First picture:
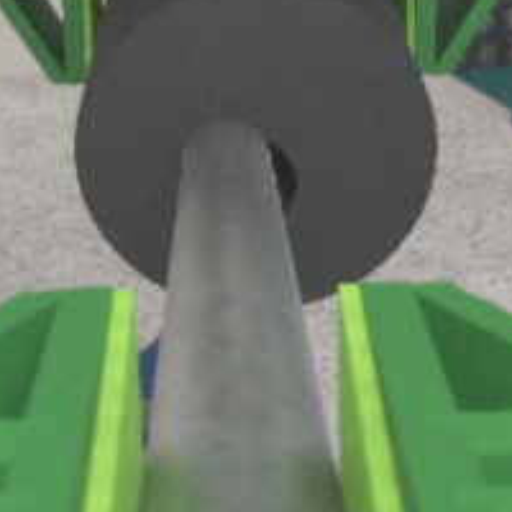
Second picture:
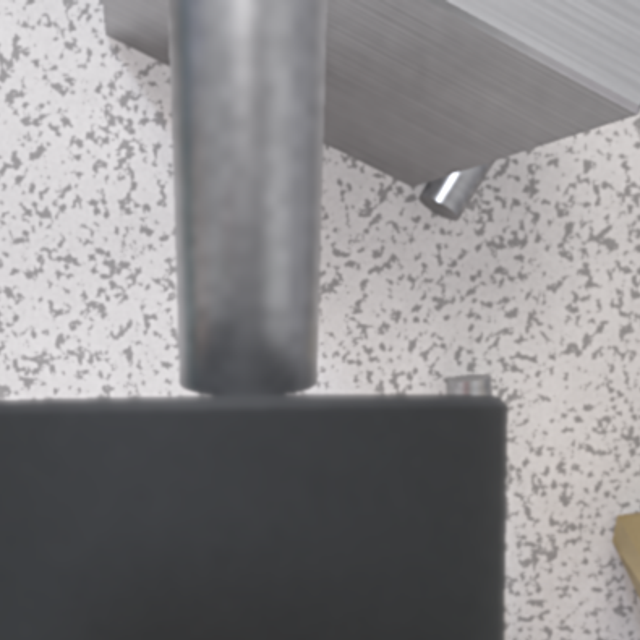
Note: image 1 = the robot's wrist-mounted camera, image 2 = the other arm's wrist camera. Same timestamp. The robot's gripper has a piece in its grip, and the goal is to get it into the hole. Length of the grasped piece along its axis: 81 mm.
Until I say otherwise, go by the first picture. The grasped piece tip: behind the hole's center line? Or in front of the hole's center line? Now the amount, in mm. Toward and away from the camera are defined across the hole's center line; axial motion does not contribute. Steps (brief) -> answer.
The first picture: tip at [226, 162], hole at [243, 184]
The second picture: tip at [247, 381], hole at [221, 402]
Let g be the gap along the axis, d the offset away from the first picture's camera, and s the offset to the right in the first picture
s ≈ -1.6 mm
In the first picture it looks -2.1 mm out along the axis: 0.46 g + 0.89 d + 0.01 s = -2.1
In the second picture it looks 1.3 mm out along the axis: 1.0 g - 0.01 d = 1.3
Solving: g = 1.3 mm, d = -3.0 mm
Final answer: in front, 3.0 mm
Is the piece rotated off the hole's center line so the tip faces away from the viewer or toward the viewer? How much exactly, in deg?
away, 15°
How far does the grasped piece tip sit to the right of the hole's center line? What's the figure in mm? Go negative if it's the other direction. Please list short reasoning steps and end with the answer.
Tip at [226, 162], hole at [243, 184]
Gap along the axis ≈ 1.2 mm
Pushed straight in, it lands at [226, 156]
Its miss has a component of 16.2 px to the left
Scale that way ≈ 10.23 px/mm
Offset = 16.2 / 10.23 = 1.6 mm
Final answer: -1.6
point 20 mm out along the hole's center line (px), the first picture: [248, 296]
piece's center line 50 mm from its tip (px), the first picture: [234, 338]
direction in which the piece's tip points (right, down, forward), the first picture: [0.03, -0.05, 1.00]
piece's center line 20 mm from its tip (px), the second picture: [247, 19]
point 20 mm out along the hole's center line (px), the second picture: [217, 90]
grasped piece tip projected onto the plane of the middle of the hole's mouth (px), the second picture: [248, 401]
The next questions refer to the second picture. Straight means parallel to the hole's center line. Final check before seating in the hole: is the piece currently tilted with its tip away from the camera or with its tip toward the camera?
It is tilted with its tip 15° away from the camera.
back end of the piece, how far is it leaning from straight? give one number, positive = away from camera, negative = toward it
-15°
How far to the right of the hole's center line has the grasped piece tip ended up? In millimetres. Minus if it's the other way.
1.7
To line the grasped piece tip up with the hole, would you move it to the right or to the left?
left
